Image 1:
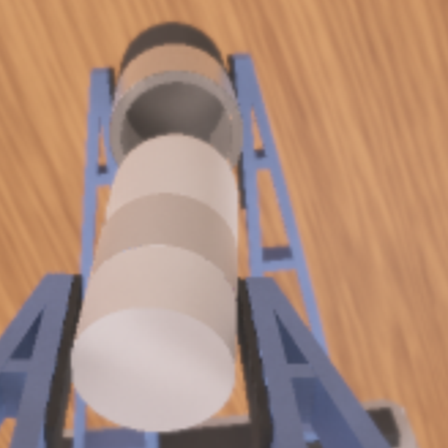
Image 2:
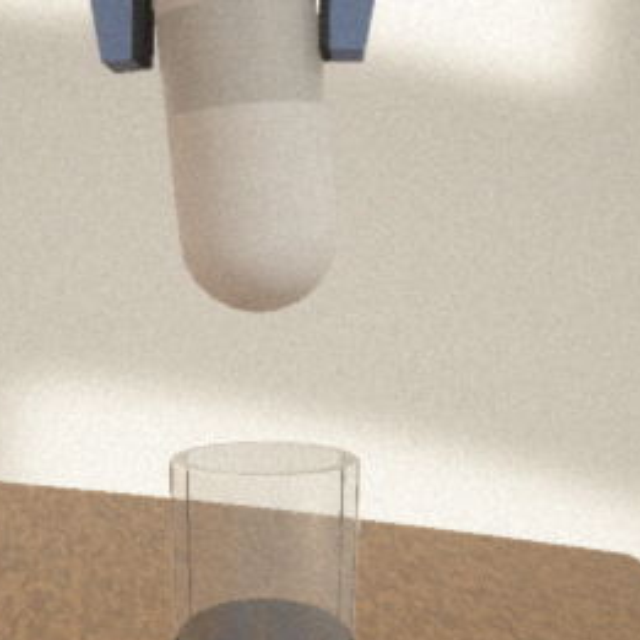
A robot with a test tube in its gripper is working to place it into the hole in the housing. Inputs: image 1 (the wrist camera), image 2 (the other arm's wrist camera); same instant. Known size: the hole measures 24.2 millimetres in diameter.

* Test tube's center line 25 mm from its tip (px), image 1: [169, 237]
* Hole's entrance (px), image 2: [264, 456]
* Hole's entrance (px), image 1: [176, 136]
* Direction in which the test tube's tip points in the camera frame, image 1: [0.10, -0.51, 0.85]
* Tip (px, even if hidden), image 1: [178, 167]

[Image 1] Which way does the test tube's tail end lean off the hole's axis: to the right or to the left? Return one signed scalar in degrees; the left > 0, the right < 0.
5

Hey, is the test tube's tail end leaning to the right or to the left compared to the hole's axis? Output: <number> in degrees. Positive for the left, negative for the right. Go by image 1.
5
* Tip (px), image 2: [265, 309]
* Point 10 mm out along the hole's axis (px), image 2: [265, 391]
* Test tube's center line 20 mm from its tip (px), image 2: [252, 176]
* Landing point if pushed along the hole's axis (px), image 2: [265, 455]
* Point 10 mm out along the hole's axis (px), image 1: [177, 150]

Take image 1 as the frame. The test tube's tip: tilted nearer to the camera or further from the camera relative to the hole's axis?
Nearer

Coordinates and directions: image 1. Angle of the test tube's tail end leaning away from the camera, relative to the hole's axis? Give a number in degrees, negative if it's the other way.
9
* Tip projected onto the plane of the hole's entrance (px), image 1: [176, 133]

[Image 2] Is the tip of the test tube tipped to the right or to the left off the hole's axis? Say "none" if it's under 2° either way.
Right

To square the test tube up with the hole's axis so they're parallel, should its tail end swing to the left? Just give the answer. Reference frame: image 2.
No
